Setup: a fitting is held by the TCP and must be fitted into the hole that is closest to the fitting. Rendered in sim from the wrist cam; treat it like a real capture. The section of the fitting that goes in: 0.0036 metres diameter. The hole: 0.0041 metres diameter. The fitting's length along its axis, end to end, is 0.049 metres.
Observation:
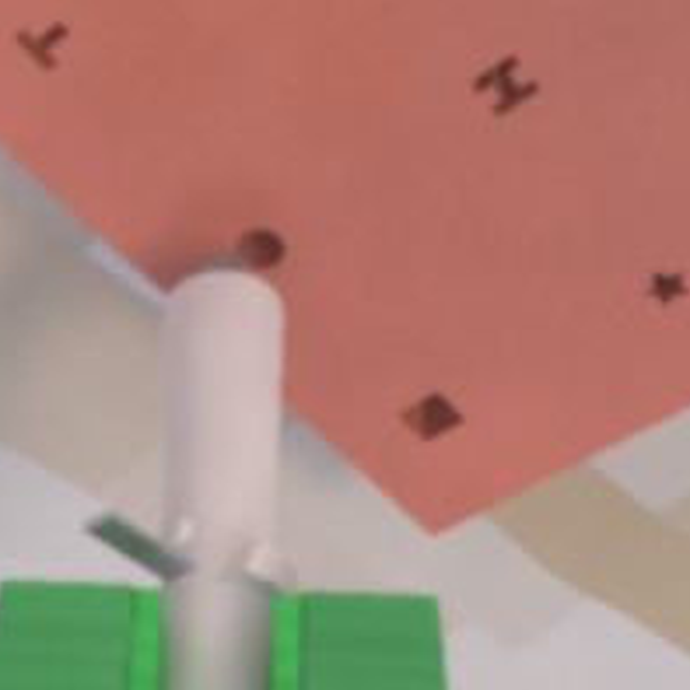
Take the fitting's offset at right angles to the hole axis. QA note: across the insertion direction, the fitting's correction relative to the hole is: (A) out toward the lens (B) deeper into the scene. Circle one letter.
A
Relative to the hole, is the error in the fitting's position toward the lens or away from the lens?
Away from the lens
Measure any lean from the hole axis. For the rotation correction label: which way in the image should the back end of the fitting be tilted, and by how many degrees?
Left, 2°
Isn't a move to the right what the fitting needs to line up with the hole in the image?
Yes
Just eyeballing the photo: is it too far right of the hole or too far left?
It's too far left.
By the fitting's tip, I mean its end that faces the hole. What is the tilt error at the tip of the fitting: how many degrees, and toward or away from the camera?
7° toward the camera
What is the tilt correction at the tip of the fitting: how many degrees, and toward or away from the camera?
7° away from the camera
